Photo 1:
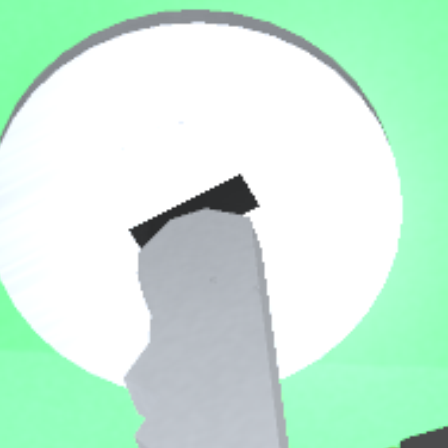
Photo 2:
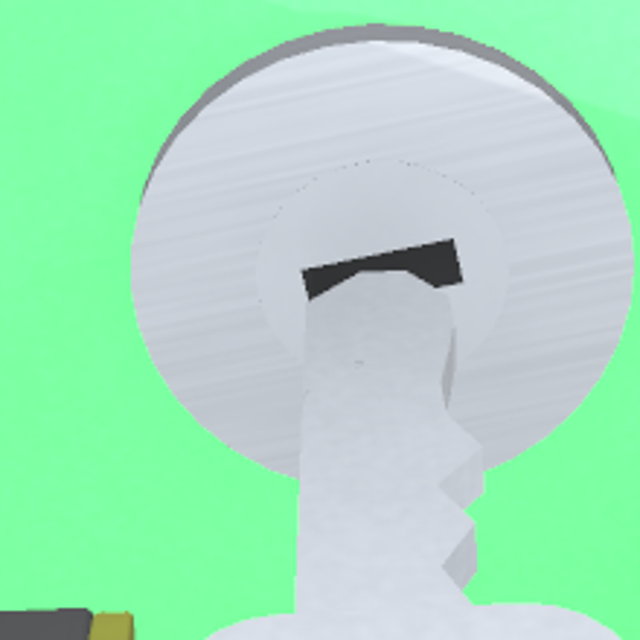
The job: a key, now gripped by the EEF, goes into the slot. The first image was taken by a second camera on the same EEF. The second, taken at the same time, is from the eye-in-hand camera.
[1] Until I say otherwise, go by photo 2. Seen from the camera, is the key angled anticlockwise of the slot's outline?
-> No
